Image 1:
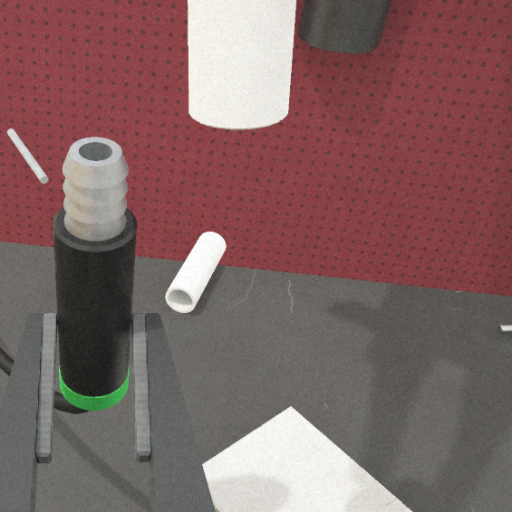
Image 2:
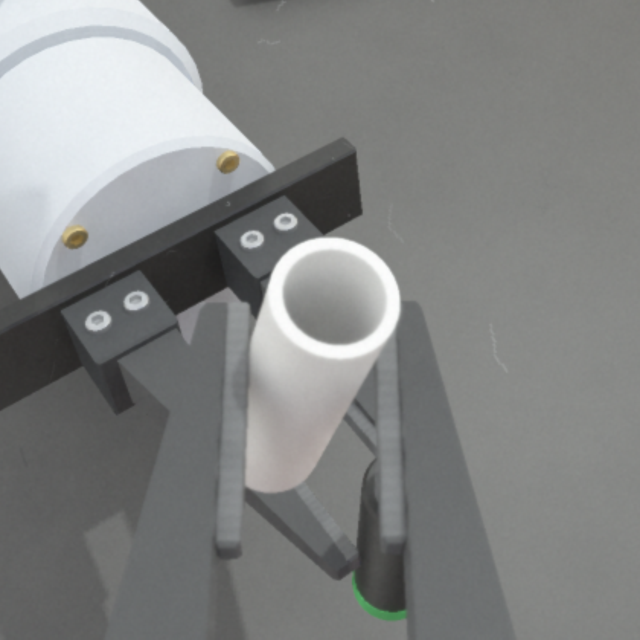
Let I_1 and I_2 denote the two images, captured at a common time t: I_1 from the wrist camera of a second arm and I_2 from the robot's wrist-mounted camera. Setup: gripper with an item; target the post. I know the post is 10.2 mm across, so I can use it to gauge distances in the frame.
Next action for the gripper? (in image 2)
Tilt the item's tail end 10° to the left and 5° further from the camera, pivoting on its leading end. Shift the item 19.5 mm to the right and 5.3 mm further from the camera. Then guide it straight on.
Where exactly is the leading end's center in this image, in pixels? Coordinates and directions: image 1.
(238, 112)
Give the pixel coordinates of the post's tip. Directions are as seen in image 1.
(95, 151)
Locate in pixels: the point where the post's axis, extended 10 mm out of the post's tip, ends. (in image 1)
(96, 90)
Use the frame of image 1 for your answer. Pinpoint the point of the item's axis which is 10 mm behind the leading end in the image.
(240, 34)
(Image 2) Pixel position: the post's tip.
(413, 449)
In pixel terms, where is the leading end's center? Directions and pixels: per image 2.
(270, 443)
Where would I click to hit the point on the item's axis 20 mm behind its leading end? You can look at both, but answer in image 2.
(295, 386)
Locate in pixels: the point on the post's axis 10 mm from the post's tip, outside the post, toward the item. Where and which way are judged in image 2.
(419, 418)
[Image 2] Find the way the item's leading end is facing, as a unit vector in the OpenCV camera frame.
[-0.25, 0.51, 0.82]
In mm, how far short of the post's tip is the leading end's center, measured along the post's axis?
11.5 mm
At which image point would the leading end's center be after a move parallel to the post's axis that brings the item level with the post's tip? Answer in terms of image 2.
(272, 479)
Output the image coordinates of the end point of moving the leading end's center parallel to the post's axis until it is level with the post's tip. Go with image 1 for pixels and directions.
(226, 183)
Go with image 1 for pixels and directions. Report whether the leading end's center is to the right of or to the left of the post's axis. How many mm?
19.5 mm right
